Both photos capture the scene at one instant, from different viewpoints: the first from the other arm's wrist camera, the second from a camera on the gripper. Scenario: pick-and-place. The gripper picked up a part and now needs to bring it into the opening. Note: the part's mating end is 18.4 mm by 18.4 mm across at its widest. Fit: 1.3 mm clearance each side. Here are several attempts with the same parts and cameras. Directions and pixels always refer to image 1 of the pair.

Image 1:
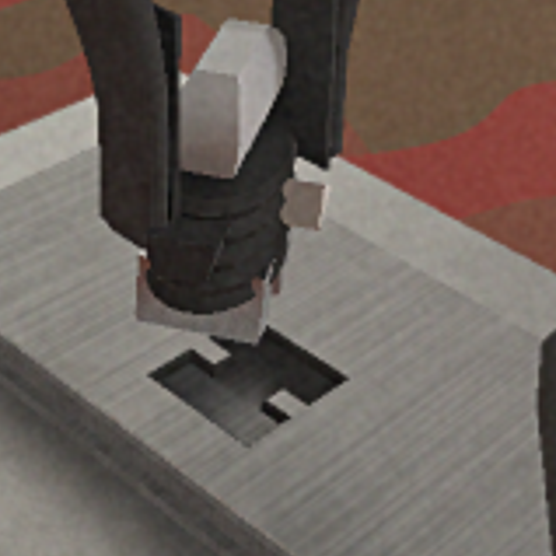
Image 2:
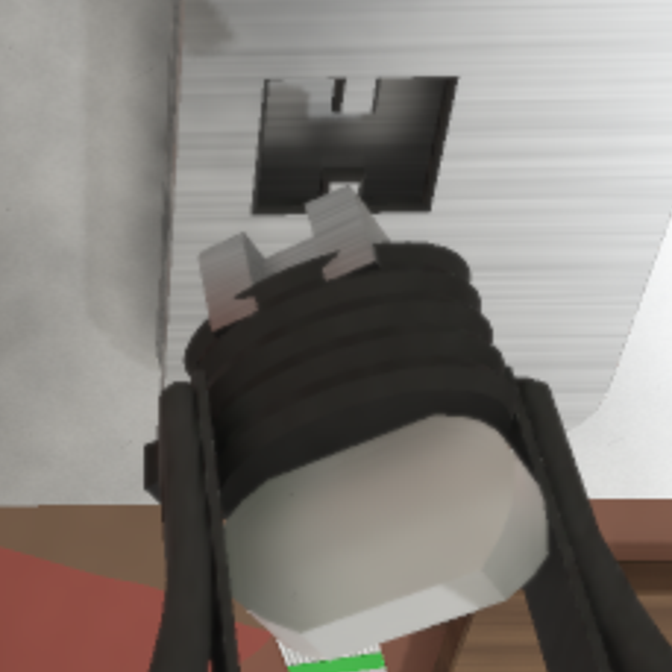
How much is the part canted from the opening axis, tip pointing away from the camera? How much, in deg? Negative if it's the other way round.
-2
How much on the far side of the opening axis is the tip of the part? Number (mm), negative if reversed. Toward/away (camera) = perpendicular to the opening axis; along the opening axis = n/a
-5.3

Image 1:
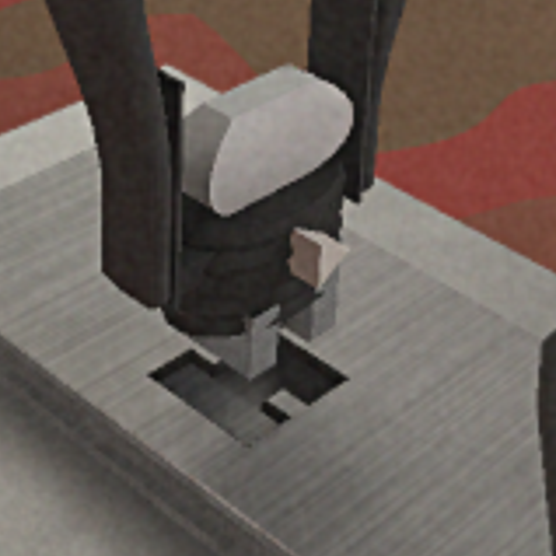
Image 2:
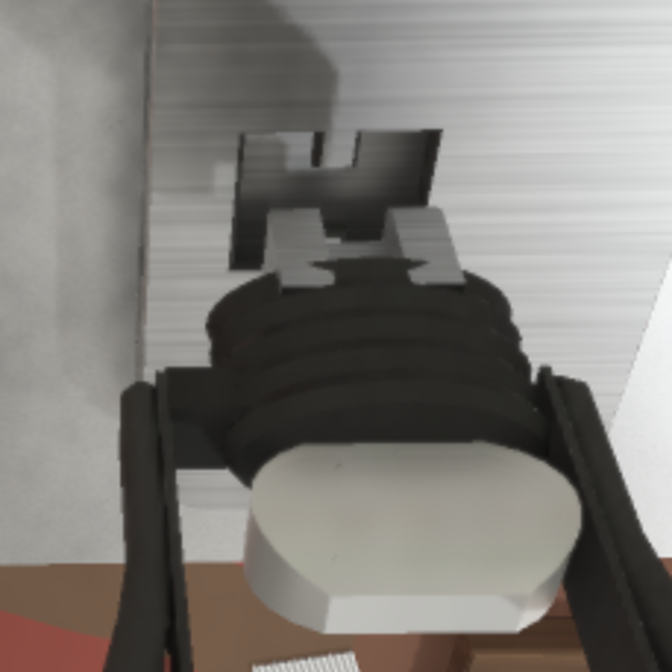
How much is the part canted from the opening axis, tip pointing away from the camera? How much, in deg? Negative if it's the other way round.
0
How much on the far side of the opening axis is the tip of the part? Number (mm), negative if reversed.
0.0

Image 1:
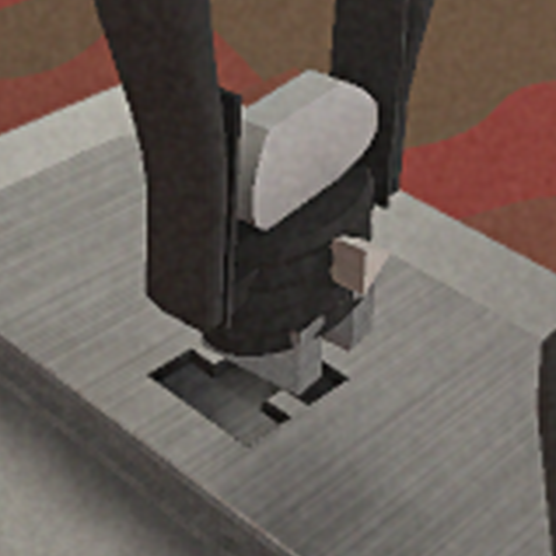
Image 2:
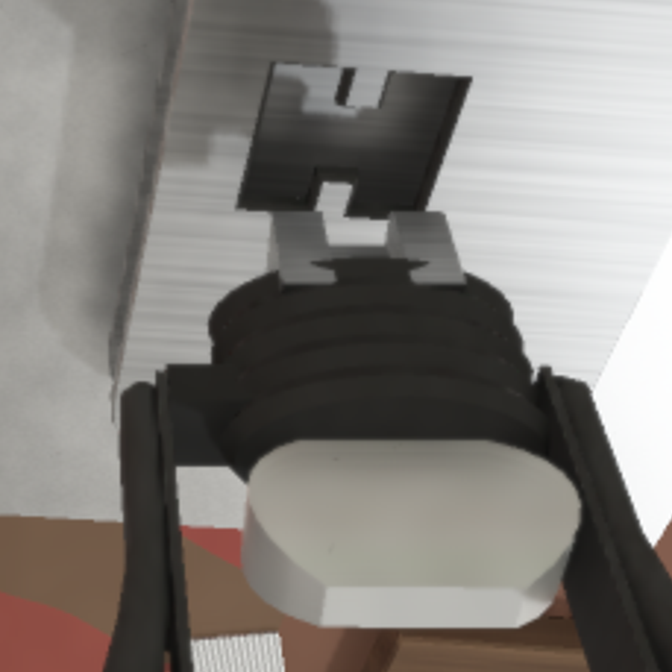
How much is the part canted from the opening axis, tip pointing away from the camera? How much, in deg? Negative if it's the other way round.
0
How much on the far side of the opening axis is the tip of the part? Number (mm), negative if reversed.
-5.7

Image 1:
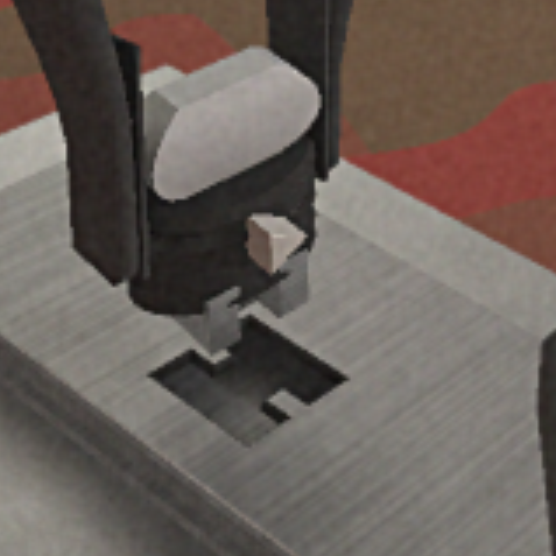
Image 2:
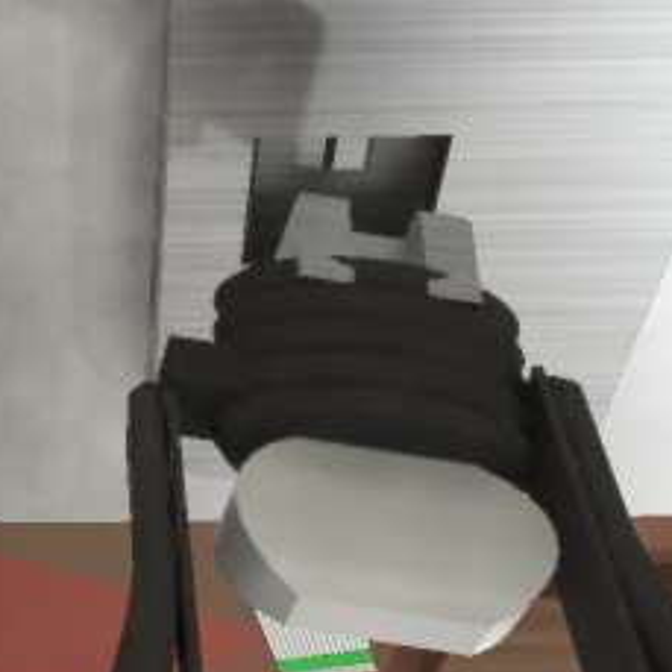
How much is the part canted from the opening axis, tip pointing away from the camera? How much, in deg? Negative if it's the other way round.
6
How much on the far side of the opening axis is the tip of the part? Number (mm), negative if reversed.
3.3

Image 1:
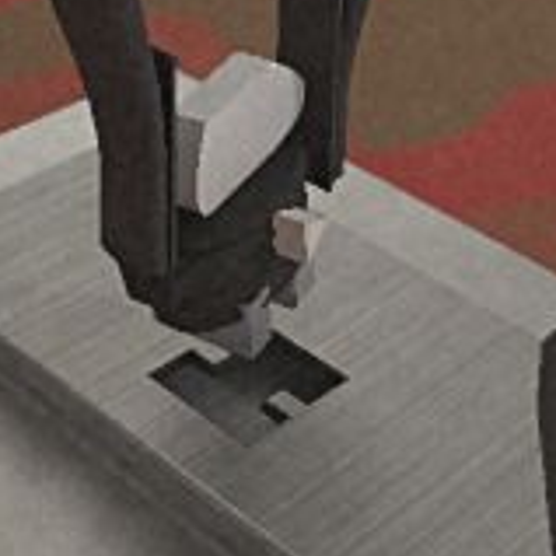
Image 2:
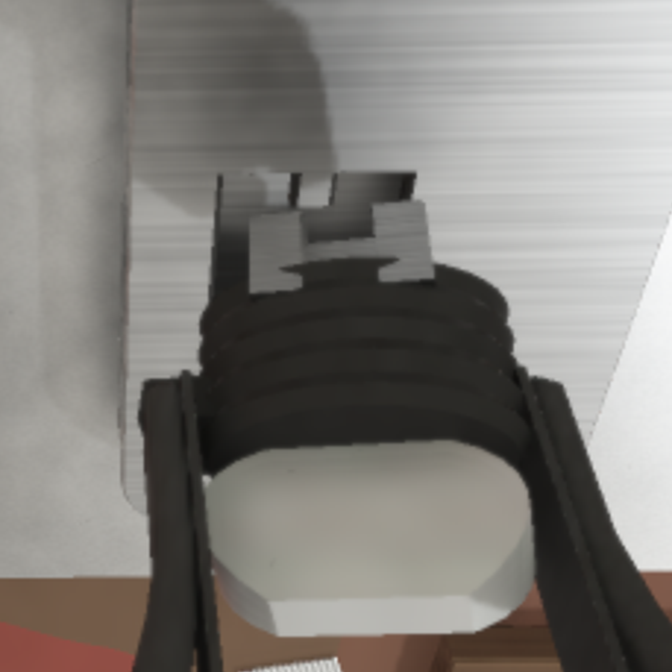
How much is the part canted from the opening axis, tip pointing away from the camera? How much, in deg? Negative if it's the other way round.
5
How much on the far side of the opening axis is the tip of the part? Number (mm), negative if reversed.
5.9
